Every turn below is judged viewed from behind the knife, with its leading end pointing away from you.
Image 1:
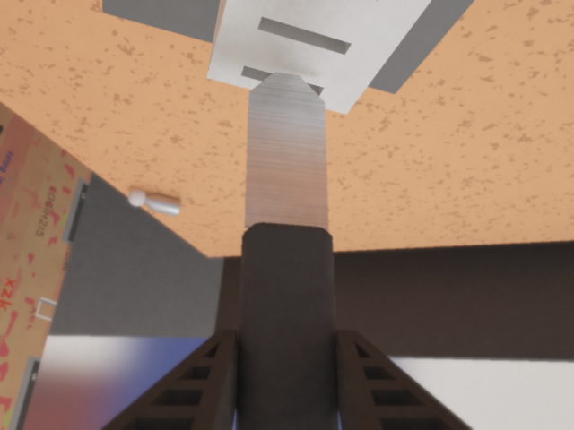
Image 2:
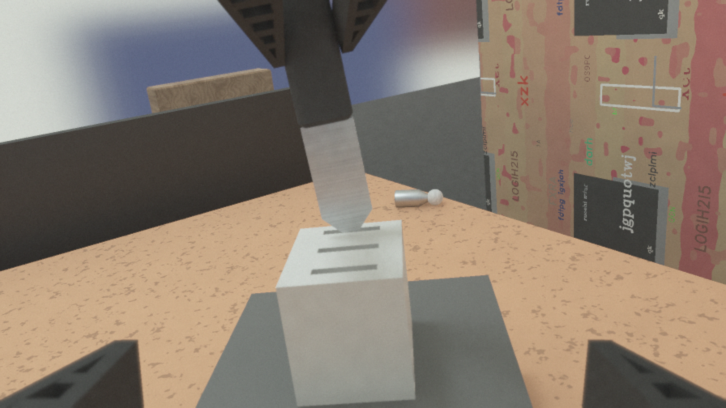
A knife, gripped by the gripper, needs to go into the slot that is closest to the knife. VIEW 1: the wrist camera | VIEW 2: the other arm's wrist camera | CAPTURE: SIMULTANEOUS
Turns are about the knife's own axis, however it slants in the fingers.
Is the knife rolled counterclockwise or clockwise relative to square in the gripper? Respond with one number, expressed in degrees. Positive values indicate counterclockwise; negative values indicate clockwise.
-13.5
